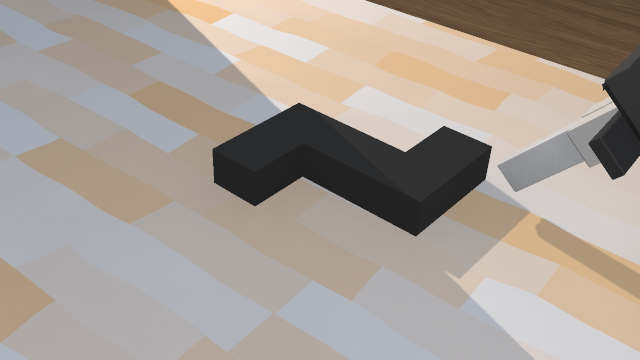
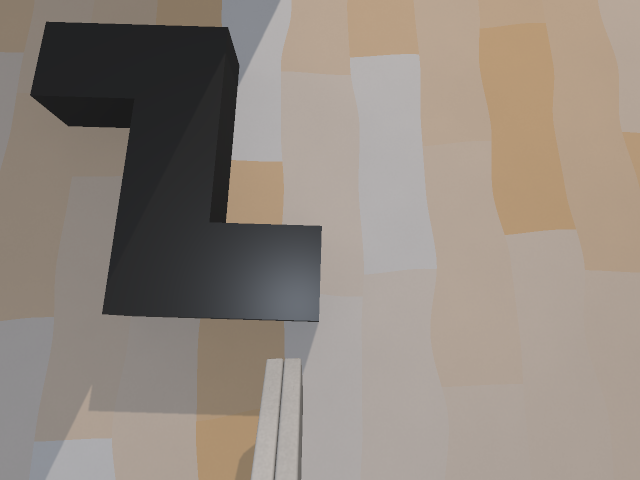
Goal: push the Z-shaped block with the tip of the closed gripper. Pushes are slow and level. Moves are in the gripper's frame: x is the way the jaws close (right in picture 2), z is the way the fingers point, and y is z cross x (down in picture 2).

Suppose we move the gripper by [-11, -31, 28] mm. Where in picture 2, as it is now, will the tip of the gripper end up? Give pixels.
[250, 241]

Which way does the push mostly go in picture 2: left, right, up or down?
up

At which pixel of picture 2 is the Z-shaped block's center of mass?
[181, 170]

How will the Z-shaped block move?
It slides, and turns counterclockwise by about 10° (seen from above).
